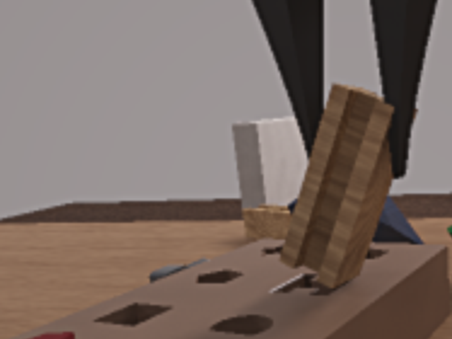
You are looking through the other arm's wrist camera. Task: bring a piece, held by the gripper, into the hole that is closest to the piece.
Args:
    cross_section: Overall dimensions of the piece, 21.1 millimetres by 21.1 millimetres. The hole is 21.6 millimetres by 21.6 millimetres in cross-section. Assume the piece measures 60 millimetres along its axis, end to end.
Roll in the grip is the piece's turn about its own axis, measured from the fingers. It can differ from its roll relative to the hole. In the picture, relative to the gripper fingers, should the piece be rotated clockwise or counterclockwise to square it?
It should be rotated clockwise.
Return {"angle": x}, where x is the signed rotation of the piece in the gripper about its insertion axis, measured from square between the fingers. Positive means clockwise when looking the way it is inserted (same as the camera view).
{"angle": -11}
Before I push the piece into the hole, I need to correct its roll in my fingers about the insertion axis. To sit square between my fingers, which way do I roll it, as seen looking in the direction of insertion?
Clockwise
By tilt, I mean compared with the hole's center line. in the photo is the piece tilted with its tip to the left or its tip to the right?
left
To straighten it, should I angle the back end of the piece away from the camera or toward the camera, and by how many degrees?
Away from the camera, 8 degrees
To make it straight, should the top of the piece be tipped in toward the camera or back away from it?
It should be tipped 8 degrees back away from the camera.
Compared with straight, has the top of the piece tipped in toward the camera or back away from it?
It has tipped 8 degrees in toward the camera.
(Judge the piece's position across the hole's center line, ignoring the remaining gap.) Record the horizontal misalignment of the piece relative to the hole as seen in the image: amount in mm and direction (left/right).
2.5 mm right
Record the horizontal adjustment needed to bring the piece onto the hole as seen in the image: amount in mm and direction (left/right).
2.5 mm left
